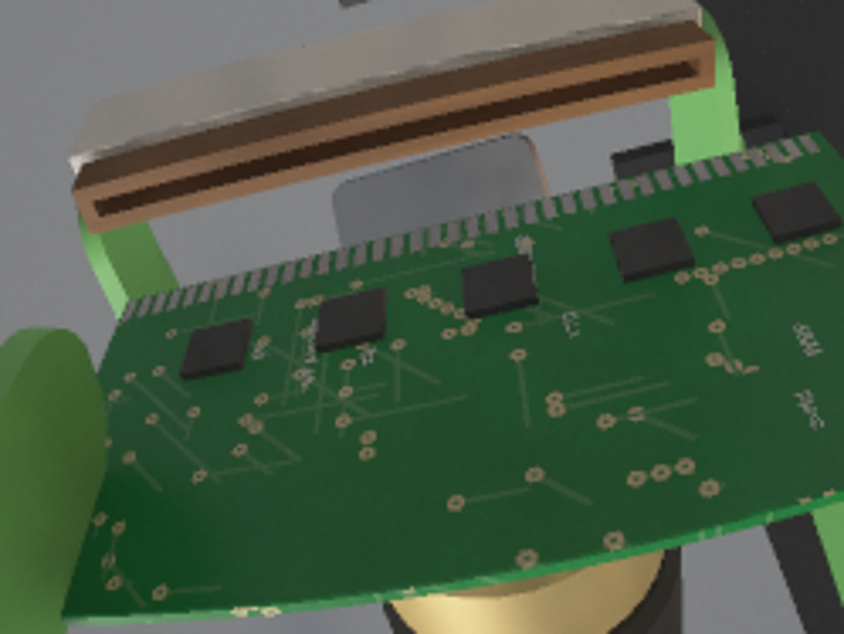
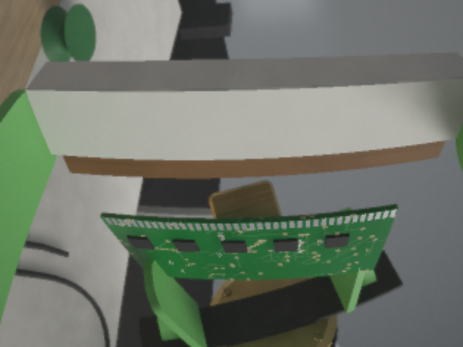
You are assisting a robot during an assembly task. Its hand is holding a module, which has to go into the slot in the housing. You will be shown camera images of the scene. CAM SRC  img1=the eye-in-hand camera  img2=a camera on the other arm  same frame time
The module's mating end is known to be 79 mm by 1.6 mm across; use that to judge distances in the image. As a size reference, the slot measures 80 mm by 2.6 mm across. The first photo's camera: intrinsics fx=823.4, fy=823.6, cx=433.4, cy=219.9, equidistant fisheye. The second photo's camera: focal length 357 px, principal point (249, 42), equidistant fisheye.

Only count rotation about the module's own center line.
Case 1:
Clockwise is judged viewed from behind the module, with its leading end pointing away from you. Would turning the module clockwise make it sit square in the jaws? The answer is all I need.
yes

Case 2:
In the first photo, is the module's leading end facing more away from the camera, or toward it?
away

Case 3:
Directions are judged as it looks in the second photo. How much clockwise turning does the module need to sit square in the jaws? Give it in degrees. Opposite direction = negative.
-16

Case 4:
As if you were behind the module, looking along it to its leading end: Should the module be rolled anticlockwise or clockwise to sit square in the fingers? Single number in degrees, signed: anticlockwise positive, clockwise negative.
-16
